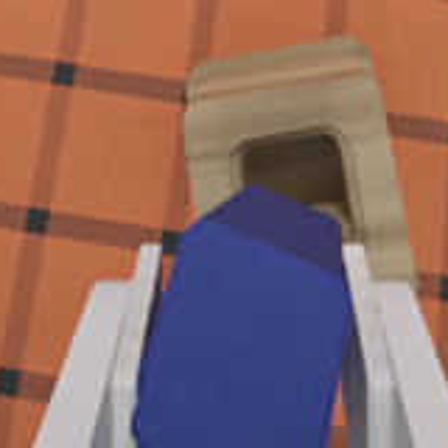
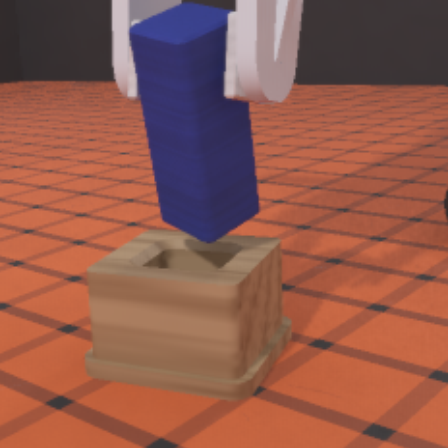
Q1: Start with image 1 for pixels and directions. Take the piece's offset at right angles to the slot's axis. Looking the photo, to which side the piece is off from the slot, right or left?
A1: Left
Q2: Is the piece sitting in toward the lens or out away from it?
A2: out
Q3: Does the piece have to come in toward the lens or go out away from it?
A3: in
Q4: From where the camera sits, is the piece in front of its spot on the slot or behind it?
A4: behind
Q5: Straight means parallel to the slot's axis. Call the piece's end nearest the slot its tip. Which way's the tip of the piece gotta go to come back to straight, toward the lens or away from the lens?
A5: Toward
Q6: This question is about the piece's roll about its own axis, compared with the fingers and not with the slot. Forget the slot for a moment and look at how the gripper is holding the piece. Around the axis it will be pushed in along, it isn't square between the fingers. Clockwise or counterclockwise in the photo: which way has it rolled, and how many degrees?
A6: clockwise, 19 degrees
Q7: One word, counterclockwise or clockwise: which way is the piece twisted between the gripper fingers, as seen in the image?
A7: clockwise
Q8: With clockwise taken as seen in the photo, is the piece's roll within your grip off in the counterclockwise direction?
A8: No
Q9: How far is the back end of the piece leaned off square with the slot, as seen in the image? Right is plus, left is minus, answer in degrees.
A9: -4°
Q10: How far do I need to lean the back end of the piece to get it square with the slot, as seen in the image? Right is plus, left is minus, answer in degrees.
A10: 4°
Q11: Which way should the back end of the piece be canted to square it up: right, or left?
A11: It should be canted right.
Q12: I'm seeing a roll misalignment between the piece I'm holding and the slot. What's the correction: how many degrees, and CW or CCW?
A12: 27° CCW
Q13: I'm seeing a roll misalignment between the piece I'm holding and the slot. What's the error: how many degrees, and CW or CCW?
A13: 27° CW
